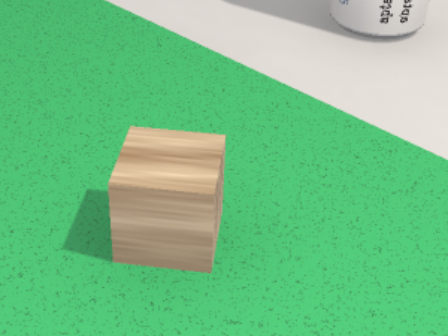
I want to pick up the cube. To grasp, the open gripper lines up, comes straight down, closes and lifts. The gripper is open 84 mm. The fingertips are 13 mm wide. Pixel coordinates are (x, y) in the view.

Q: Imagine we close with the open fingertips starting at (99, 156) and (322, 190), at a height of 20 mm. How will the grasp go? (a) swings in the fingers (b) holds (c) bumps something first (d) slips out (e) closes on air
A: b
